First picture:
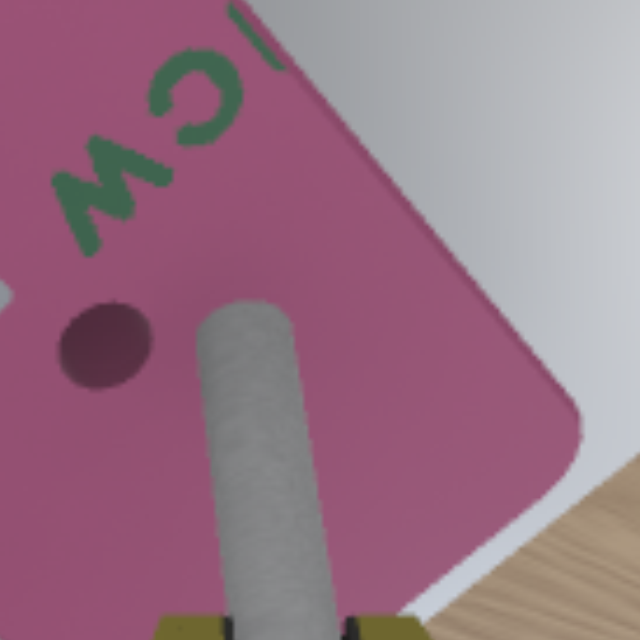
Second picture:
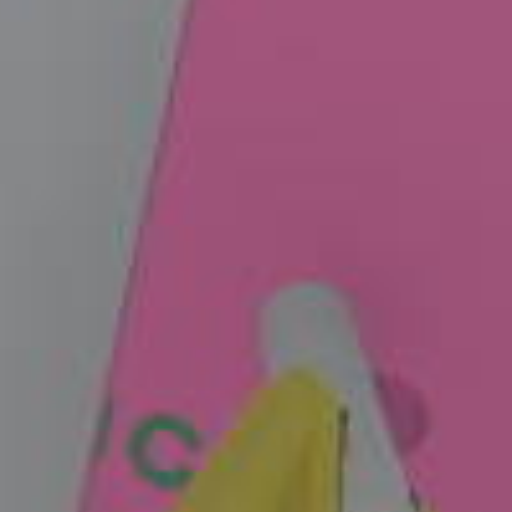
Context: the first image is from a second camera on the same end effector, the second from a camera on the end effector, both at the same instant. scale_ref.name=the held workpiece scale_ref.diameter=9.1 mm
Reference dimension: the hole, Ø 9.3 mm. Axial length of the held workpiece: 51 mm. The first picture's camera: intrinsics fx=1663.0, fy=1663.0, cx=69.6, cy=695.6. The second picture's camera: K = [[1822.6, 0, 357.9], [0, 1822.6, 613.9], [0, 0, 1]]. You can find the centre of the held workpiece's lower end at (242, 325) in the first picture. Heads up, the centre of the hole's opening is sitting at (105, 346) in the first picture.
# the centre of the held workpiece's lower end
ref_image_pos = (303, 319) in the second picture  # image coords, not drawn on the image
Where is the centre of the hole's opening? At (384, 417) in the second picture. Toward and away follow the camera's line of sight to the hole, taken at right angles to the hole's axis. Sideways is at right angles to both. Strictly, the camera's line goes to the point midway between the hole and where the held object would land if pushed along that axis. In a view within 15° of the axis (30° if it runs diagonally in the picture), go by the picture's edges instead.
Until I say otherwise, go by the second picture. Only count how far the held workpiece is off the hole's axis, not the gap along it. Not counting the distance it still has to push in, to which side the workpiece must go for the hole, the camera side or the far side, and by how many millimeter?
To the far side, 5.6 mm.
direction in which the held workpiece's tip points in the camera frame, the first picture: [-0.05, -0.86, 0.51]
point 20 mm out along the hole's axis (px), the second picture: (341, 505)
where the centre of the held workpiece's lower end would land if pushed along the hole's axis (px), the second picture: (306, 314)
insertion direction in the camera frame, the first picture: [-0.25, -0.66, 0.70]
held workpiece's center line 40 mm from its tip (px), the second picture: (354, 510)
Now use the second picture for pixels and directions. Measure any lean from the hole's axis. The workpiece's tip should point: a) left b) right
b
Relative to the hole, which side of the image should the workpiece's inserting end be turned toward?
Right
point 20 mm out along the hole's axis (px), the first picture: (168, 467)
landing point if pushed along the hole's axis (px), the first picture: (237, 318)
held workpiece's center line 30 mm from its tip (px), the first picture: (278, 586)
